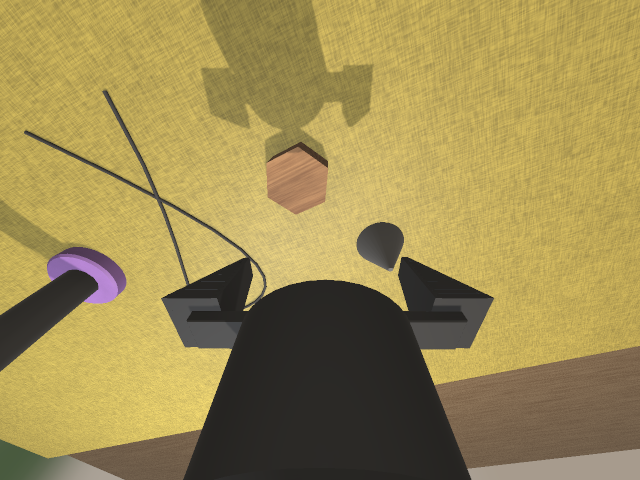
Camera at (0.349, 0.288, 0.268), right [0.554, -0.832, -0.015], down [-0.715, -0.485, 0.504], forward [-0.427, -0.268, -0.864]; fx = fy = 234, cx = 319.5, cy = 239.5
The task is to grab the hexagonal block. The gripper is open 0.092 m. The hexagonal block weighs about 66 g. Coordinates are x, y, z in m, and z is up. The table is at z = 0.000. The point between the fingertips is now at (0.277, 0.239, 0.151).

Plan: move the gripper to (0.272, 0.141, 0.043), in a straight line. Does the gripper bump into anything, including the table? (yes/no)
no

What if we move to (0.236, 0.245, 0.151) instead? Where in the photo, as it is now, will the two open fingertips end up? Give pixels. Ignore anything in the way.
(218, 302) and (351, 301)

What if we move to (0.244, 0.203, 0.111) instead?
(285, 283) and (391, 283)

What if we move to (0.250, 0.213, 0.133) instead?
(273, 291) and (393, 291)

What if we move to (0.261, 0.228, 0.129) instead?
(263, 270) and (387, 269)
